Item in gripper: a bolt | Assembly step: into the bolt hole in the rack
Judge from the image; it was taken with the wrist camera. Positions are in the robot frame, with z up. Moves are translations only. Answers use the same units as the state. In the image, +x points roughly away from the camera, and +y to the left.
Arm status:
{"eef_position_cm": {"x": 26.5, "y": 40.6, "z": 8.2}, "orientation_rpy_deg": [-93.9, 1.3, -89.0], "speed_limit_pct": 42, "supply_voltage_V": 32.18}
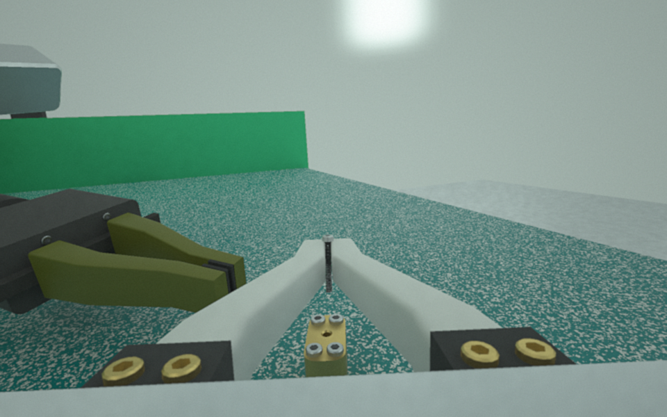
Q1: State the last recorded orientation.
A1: [-93.9, 1.3, -89.0]
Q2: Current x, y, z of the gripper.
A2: {"x": 26.5, "y": 40.6, "z": 8.2}
